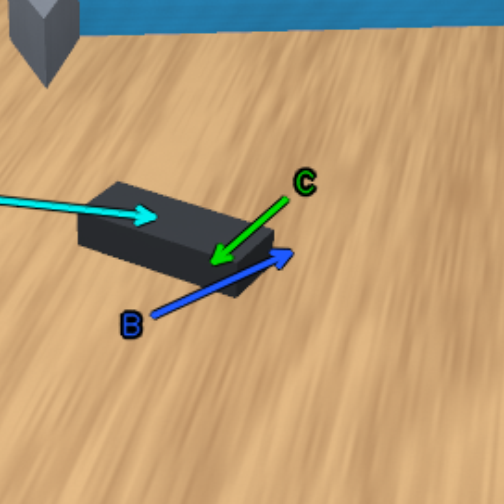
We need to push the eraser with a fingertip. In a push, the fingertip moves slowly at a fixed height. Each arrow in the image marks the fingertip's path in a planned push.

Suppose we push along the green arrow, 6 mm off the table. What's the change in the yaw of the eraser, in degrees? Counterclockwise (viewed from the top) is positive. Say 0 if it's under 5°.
-33
